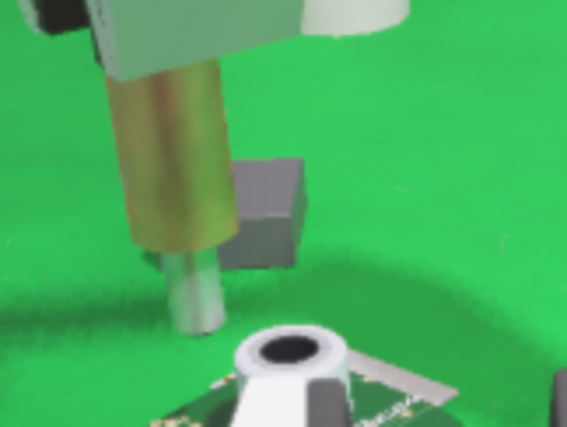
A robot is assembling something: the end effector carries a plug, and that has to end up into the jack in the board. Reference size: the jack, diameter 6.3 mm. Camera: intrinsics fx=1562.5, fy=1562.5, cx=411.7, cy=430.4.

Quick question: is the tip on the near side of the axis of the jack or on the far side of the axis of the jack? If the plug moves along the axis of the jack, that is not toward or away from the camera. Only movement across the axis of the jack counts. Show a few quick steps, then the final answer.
Tip at [199, 328], jack at [289, 349]
Gap along the axis ≈ 2.1 mm
Pushed straight in, it lands at [202, 347]
Its miss has a component of 13.4 px to the far side
Scale that way ≈ 4.63 px/mm
Offset = 13.4 / 4.63 = 2.9 mm
So: Far side
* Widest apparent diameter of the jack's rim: 61 px
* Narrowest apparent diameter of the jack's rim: 29 px
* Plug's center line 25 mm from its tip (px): [165, 93]
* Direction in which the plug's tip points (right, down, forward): [0.06, 0.85, 0.52]
